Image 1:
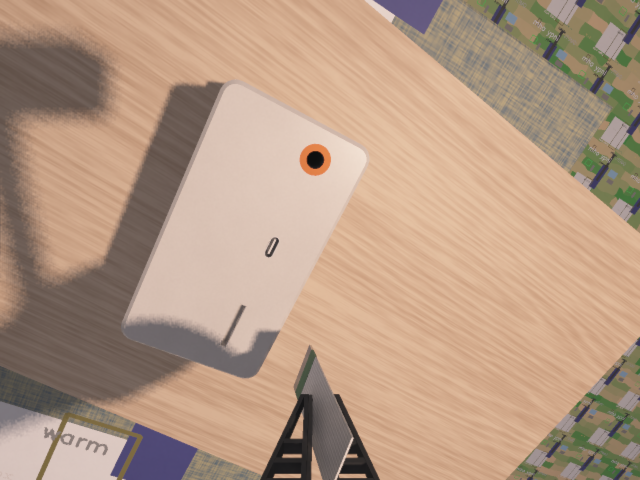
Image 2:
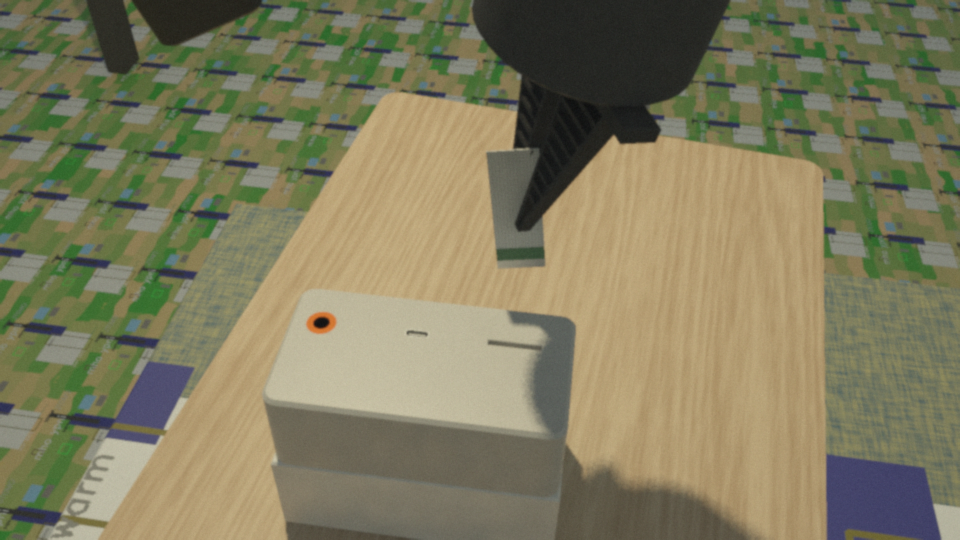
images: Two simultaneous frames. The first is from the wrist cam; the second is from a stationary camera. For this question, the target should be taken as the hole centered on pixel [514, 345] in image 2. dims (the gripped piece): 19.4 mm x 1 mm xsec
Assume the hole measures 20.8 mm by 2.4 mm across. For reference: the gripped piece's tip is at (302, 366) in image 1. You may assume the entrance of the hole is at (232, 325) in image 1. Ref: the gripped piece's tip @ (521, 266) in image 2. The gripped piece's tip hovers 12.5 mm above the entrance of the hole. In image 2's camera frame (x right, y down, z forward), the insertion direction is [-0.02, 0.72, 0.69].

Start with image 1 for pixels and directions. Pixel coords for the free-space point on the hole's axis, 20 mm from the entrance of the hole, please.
(228, 352)

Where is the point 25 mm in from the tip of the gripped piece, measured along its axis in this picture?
(316, 403)

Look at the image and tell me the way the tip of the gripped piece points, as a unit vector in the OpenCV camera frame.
[-0.24, -0.23, 0.94]

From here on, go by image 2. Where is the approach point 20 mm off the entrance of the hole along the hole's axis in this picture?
(516, 309)

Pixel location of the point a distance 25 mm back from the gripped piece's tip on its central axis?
(517, 216)

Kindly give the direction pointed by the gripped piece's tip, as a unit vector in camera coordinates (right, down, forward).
[0.09, 0.78, 0.62]

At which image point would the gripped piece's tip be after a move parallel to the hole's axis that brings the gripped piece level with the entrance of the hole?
(520, 288)

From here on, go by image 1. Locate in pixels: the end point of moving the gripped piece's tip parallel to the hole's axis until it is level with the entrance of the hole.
(300, 349)

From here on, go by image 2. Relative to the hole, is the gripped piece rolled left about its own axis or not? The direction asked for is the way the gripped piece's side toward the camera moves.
no

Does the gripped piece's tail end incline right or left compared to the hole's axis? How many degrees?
7 degrees left

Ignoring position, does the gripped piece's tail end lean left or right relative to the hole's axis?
left

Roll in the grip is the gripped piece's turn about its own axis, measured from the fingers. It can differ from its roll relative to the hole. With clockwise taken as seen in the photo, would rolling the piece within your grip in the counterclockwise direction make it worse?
No

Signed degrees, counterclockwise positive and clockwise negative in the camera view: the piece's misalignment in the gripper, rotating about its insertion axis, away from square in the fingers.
-21°

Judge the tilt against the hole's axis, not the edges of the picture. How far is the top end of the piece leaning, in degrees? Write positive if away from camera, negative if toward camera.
+5°

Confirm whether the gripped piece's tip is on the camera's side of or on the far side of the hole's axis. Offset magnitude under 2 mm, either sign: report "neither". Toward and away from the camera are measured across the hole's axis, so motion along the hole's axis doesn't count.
far side

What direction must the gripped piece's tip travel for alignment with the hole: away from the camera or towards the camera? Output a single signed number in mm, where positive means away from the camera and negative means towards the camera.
-31.1

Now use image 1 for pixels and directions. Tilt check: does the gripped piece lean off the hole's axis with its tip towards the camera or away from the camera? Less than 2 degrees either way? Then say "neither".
away

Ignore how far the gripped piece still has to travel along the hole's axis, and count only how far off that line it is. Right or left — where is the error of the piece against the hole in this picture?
Right
